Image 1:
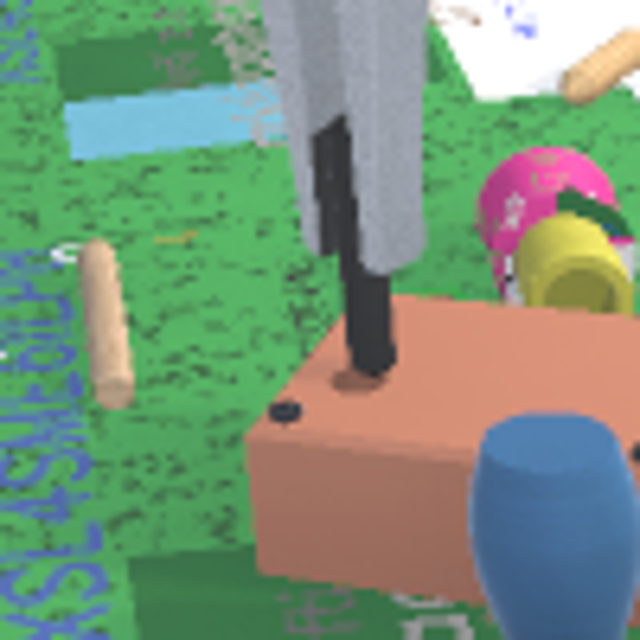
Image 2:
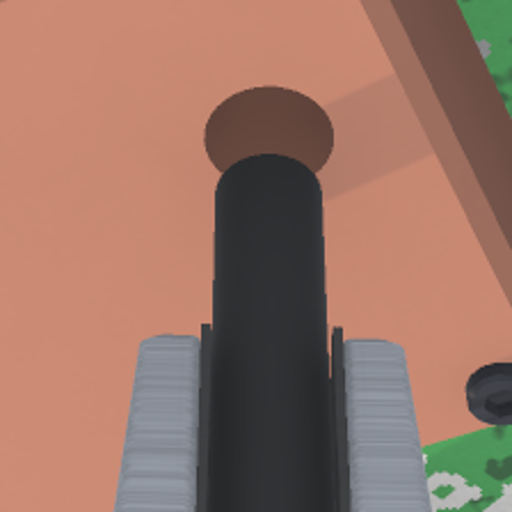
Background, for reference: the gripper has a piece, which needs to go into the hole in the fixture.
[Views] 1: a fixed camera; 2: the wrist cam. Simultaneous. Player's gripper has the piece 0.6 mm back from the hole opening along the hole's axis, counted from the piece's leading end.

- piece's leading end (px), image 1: [373, 369]
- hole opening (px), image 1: [357, 380]
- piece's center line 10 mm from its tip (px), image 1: [368, 315]
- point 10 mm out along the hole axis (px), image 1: [352, 327]
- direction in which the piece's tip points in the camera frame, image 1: [0.13, 0.96, 0.24]
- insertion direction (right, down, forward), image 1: [0.13, 0.96, 0.24]
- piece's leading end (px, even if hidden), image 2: [268, 184]
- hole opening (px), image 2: [268, 138]
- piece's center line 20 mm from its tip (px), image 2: [269, 370]
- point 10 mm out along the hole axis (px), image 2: [269, 225]
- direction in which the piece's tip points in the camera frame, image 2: [0.03, -0.53, 0.85]
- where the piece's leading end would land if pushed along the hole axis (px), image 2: [268, 179]
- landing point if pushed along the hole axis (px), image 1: [373, 372]
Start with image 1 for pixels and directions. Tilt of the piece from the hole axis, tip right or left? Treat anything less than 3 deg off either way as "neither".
neither
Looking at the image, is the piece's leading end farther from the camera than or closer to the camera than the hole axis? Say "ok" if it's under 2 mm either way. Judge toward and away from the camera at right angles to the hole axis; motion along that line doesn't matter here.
farther
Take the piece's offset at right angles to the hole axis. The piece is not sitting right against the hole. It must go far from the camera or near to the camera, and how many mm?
Near to the camera, by 2.8 mm.
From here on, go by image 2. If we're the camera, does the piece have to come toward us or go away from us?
toward us
